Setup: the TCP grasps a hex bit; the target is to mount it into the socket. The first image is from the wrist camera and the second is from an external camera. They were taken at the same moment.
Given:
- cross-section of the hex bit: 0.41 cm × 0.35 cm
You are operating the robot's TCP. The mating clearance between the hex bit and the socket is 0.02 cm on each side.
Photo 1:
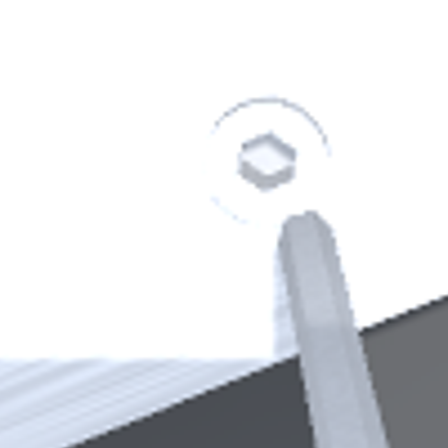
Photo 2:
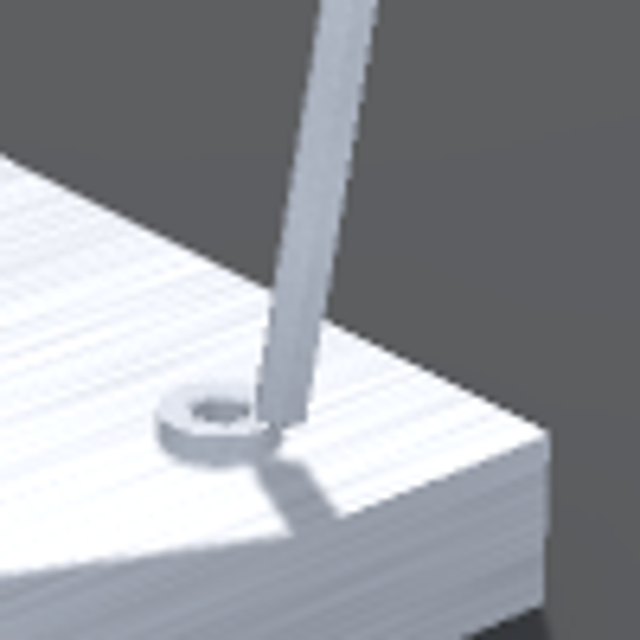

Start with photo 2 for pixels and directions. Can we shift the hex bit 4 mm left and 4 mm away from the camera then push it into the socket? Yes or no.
No. Swing the hex bit's rear end 7° left, pivoting on its tip. Twist it 8° counterclockwise, as seen from its rear end. Then make that move, and slide it straight in.
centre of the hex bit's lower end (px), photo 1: [304, 234]
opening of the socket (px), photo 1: [266, 164]
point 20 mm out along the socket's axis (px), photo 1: [250, 246]
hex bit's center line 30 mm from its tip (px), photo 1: [342, 406]
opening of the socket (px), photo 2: [220, 408]
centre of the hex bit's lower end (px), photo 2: [279, 416]
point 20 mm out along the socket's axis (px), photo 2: [225, 145]
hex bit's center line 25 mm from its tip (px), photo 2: [333, 90]
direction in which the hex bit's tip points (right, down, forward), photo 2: [-0.17, 0.93, 0.33]
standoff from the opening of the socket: 1 mm
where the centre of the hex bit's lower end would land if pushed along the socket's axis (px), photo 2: [278, 433]
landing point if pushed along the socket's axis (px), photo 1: [305, 229]
